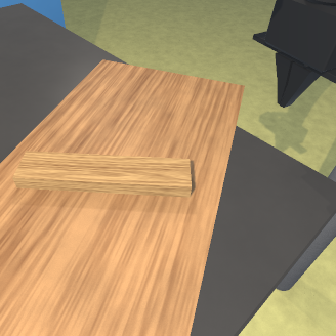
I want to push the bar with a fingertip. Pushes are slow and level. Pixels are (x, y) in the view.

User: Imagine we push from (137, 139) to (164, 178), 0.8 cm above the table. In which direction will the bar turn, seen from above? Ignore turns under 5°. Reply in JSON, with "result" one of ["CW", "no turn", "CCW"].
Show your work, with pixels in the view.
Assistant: In the view, it goes mostly down.
The center of mass is at (104, 173).
The push's line passes right of the center of mass.
Pushing down, right of the center of mass, turns it clockwise.
Answer: {"result": "CW"}
